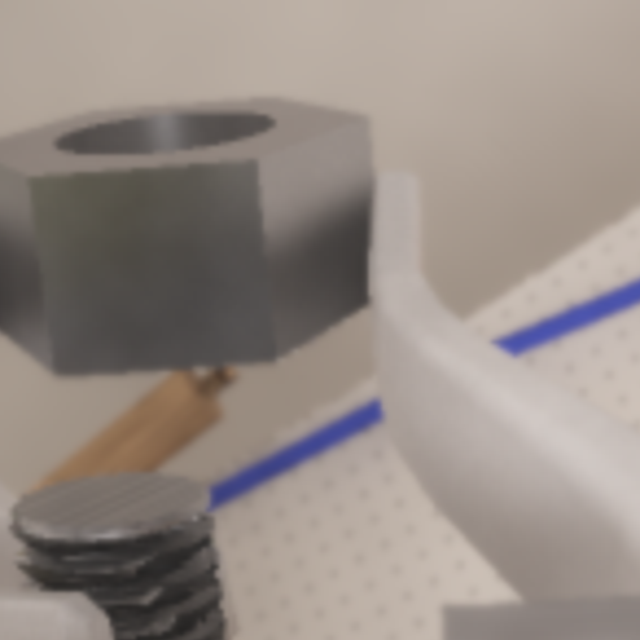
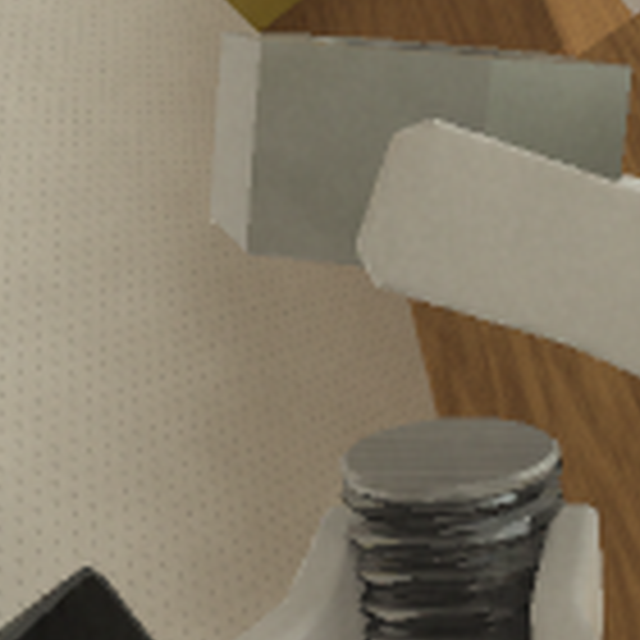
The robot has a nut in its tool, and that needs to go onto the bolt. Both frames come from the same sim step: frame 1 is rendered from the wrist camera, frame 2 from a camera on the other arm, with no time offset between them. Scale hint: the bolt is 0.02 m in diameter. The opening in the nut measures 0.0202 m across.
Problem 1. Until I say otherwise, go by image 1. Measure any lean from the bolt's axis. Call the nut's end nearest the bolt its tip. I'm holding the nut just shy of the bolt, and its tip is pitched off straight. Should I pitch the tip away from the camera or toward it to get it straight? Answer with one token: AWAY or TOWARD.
TOWARD
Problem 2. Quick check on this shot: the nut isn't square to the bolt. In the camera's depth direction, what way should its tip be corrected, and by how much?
Toward the camera, 8°
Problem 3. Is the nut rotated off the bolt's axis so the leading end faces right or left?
Right
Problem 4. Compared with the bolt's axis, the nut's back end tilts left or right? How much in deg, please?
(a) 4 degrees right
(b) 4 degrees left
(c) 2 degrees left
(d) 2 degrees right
c
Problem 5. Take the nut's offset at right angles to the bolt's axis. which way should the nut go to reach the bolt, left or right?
left
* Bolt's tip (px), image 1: (109, 498)
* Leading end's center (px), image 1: (184, 314)
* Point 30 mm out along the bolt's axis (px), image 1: (77, 179)
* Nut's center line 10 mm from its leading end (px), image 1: (172, 208)
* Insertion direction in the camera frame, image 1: [0.07, 1.00, 0.02]
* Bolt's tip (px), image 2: (449, 450)
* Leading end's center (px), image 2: (404, 239)
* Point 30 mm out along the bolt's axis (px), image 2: (428, 100)
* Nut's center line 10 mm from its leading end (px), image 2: (414, 126)
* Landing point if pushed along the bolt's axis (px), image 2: (417, 422)
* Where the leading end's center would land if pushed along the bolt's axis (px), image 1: (201, 492)
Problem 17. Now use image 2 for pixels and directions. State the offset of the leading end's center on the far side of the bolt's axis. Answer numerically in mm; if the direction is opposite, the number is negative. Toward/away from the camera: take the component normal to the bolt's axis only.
8.4
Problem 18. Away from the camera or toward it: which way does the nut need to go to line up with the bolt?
toward
